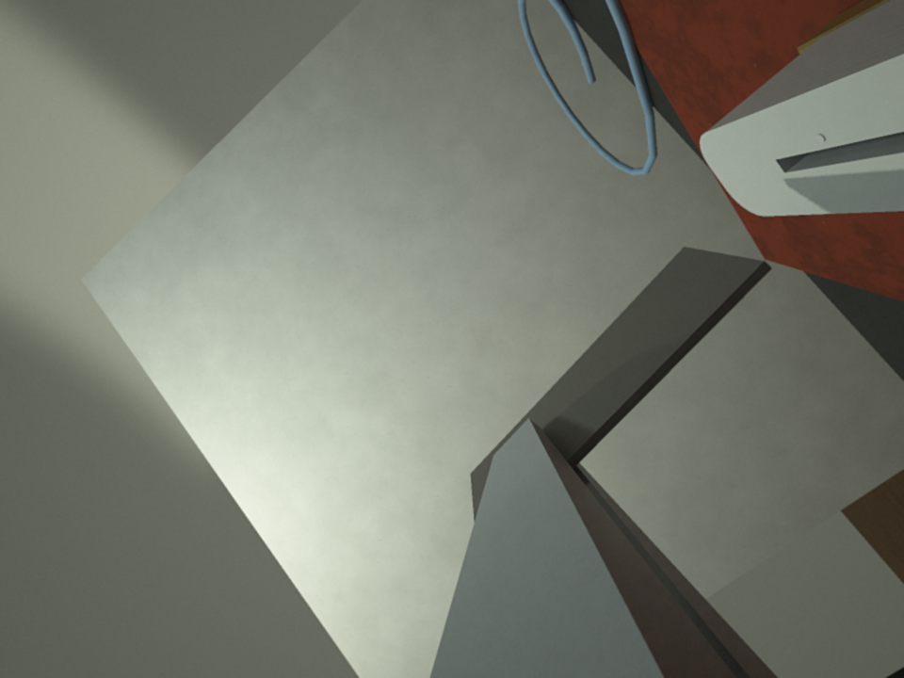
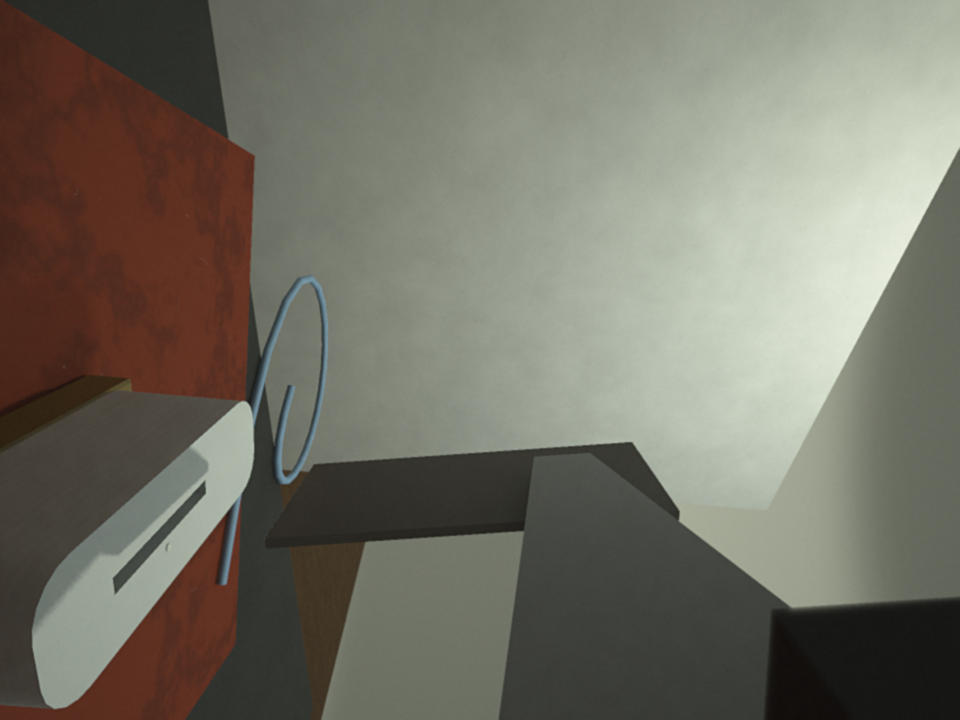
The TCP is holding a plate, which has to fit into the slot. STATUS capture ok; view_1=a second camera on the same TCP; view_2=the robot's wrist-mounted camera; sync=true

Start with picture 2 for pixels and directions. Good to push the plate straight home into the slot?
No. Swing the plate's tail end 8° toward the bottom of the picture and 5° further from the camera, pivoting on its tip. Turn it 3° anticlockwise, as seen from its tail end. Move the plate 9.0 mm toward the bottom of the picture and 3.8 mm nearer to the camera. Then push it straight in.
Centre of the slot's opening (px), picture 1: (834, 155)
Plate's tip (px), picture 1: (722, 255)
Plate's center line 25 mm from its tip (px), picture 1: (646, 333)
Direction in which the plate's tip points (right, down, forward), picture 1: [0.64, -0.74, -0.19]
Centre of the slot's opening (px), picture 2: (166, 529)
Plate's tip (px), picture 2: (292, 500)
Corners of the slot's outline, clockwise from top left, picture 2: (205, 479), (206, 493), (114, 595), (112, 578)
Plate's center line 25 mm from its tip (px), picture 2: (392, 494)
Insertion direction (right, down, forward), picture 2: [-1.00, -0.09, -0.02]
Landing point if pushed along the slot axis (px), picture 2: (182, 491)
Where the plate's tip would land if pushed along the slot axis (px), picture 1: (821, 178)
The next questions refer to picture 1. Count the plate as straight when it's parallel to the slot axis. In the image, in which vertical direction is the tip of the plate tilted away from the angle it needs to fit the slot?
Up
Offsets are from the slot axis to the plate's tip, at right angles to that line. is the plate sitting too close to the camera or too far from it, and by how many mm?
too far from the camera, 9.5 mm
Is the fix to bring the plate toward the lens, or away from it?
Toward the lens, 9.5 mm.
